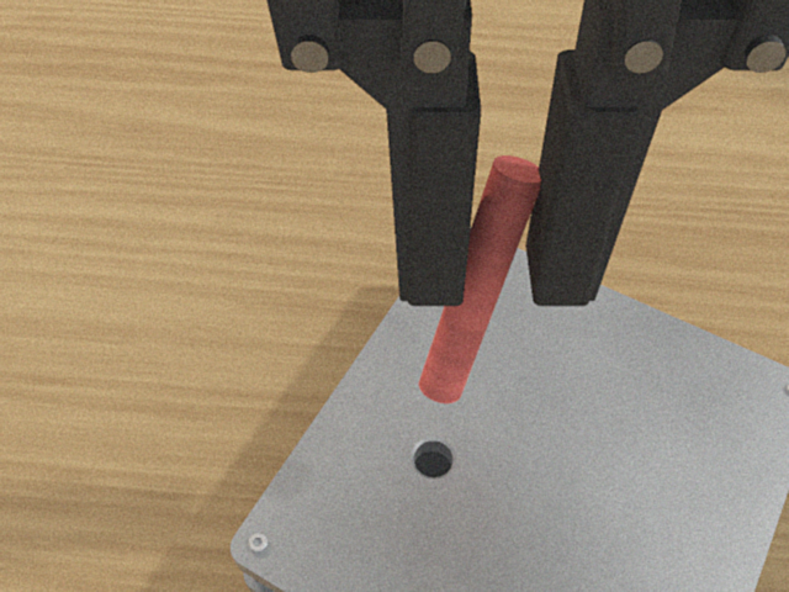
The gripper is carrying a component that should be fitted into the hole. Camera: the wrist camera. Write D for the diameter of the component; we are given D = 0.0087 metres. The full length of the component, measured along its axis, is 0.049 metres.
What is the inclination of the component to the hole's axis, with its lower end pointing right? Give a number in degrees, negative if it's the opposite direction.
-11
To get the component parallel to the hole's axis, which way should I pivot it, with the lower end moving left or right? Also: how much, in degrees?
Right, 11°
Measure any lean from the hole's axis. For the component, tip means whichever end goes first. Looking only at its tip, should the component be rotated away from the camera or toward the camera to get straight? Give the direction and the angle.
Away from the camera, 22°
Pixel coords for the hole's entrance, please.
(433, 457)
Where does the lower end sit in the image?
(440, 387)
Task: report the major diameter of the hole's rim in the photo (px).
40 px
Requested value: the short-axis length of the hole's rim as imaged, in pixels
37 px
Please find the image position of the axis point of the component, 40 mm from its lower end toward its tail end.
(502, 214)
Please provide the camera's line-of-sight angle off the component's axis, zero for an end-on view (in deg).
50°
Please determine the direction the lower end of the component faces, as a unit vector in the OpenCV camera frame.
[-0.23, 0.79, 0.57]
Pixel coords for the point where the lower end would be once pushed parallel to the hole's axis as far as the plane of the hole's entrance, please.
(433, 457)
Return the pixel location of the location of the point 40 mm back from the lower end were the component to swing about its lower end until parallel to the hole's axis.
(451, 267)
